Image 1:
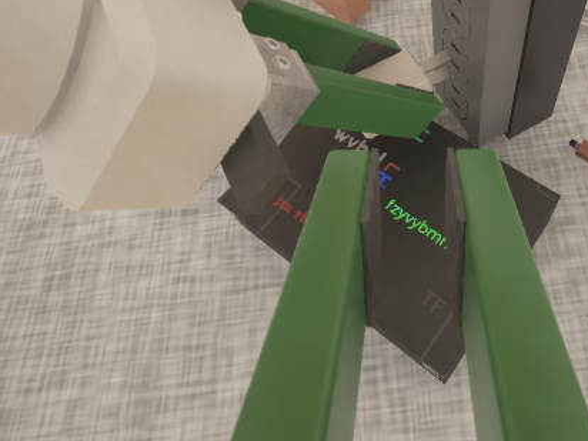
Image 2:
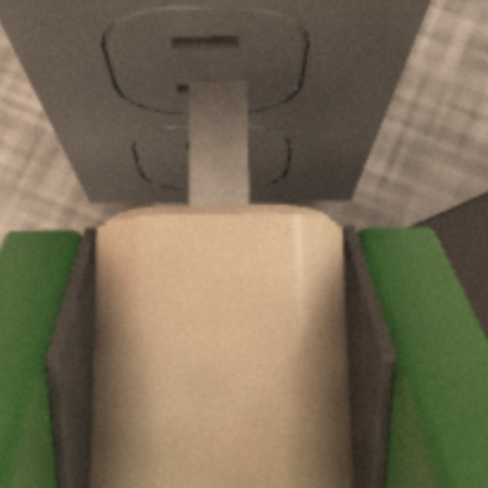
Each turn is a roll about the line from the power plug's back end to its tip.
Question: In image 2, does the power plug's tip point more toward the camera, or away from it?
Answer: Away
